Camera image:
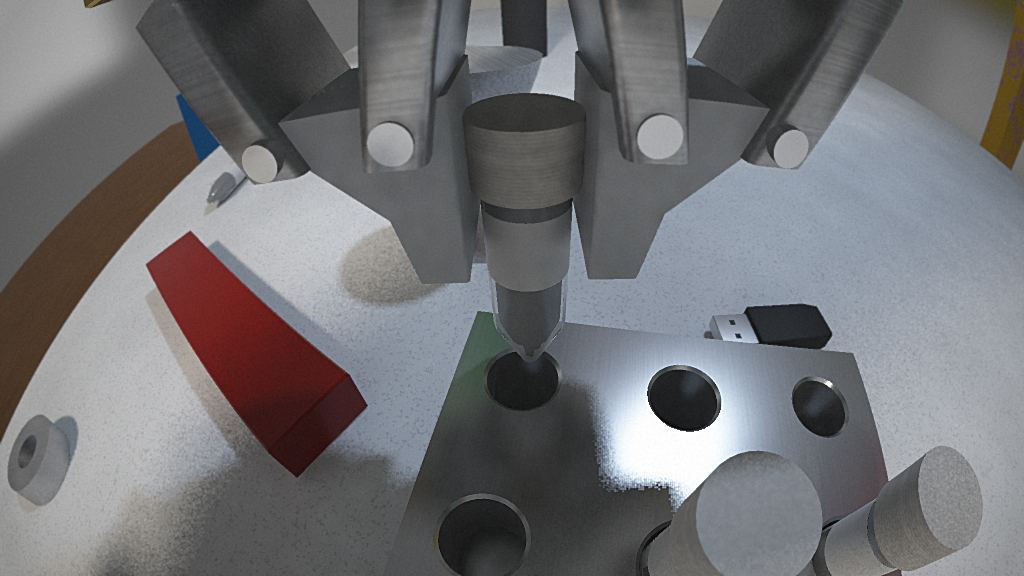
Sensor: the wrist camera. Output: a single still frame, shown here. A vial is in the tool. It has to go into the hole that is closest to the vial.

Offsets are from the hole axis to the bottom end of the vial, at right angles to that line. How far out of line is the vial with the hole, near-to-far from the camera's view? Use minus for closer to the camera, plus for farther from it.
+4.0 mm
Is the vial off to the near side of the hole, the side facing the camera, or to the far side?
far
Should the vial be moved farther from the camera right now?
No
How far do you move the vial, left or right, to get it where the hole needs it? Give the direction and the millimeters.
1.6 mm left
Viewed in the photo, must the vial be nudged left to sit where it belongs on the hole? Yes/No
Yes
